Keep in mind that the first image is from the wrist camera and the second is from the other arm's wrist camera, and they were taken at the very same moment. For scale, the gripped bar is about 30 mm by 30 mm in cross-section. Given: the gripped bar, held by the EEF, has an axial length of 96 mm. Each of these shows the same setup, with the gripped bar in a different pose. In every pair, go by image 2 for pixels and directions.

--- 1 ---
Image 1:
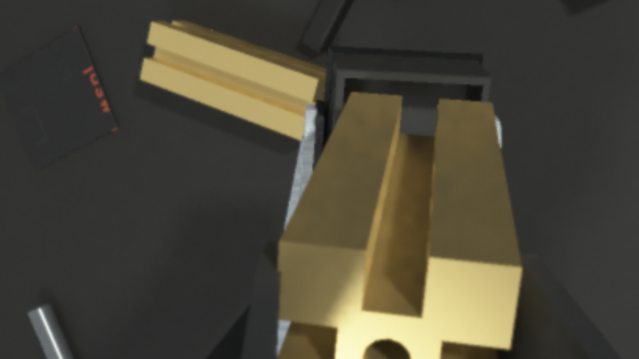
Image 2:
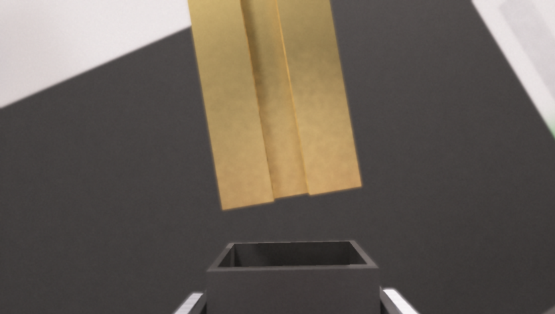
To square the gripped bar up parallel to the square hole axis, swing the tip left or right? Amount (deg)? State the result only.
8.4 deg left
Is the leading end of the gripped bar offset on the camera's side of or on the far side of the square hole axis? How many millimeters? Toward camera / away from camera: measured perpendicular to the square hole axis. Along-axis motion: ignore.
0 mm
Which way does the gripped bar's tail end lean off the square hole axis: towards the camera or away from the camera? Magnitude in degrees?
0.5 deg towards

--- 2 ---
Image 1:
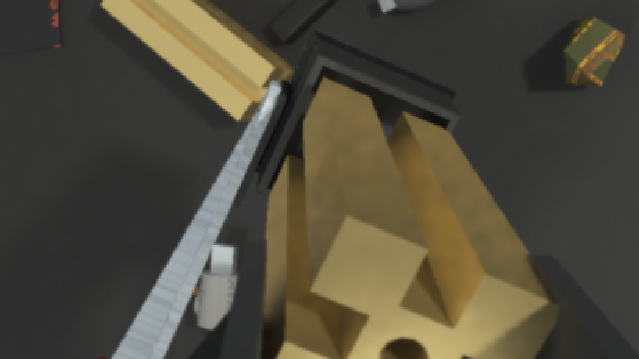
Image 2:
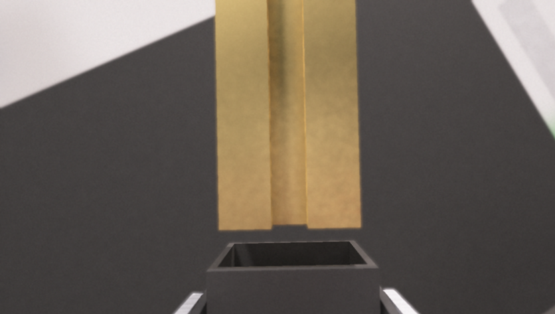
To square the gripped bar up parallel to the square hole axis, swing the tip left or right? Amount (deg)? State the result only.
0.1 deg right
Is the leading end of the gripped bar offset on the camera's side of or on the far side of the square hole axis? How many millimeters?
0 mm
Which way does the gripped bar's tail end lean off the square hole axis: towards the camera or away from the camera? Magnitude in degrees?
0.4 deg away

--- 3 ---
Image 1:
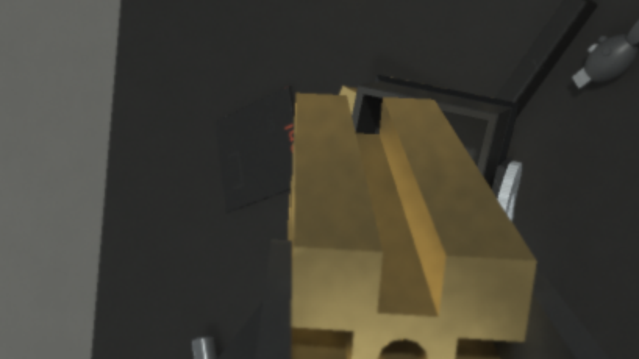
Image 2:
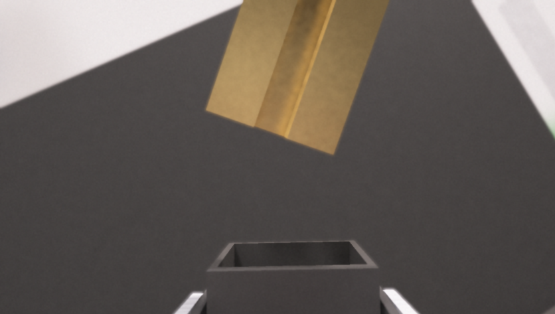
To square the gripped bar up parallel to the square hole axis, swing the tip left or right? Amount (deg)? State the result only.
20.7 deg right
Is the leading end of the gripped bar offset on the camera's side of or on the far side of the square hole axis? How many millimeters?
4 mm to the far side
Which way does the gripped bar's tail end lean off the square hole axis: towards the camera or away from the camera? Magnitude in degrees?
5.8 deg towards
